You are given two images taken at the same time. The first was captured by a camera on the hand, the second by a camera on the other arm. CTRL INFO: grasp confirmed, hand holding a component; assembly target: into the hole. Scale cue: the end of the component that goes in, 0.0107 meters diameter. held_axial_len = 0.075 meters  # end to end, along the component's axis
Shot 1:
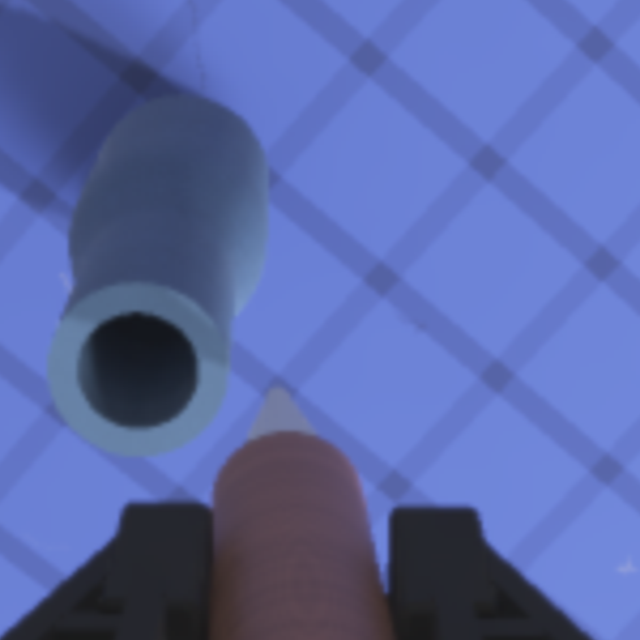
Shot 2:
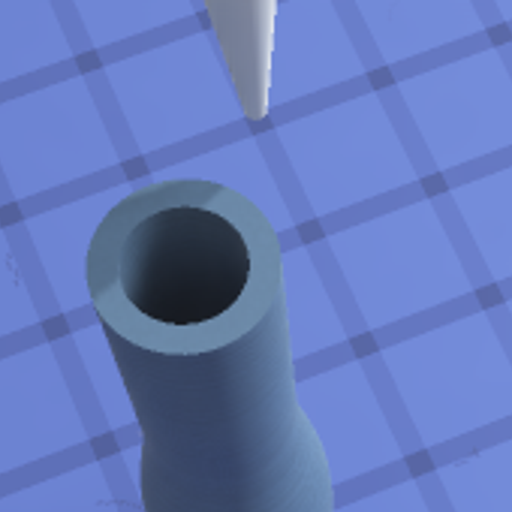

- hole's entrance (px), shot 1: [137, 371]
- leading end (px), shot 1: [277, 397]
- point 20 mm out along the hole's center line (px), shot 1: [122, 439]
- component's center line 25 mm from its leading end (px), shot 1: [285, 482]
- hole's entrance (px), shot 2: [183, 265]
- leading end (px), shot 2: [255, 110]
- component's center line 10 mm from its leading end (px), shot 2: [244, 26]
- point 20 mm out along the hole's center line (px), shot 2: [150, 123]
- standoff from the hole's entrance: 5.8 mm
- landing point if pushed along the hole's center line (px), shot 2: [260, 151]
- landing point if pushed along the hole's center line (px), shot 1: [277, 378]
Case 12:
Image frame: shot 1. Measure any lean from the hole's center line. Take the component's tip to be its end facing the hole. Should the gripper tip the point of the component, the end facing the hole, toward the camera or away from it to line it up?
Toward the camera
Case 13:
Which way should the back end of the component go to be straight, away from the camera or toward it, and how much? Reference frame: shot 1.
Away from the camera, 2 degrees.
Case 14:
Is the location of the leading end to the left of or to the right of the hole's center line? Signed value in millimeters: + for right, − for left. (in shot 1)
+14.2
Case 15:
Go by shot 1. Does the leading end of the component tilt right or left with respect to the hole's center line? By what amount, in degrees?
1° left
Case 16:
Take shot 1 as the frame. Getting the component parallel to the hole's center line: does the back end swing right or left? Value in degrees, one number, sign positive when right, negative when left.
-1
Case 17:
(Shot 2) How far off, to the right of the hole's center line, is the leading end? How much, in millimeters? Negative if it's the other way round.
+9.1
